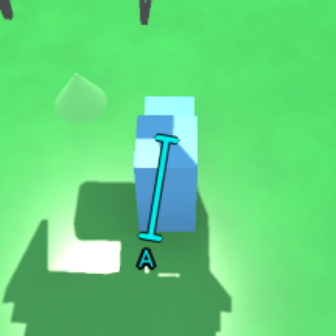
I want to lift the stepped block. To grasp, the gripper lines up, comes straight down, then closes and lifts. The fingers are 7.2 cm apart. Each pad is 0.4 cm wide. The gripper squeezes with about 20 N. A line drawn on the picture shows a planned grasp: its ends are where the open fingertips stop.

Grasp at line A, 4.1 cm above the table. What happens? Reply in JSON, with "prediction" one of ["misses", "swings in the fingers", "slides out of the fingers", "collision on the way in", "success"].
{"prediction": "success"}
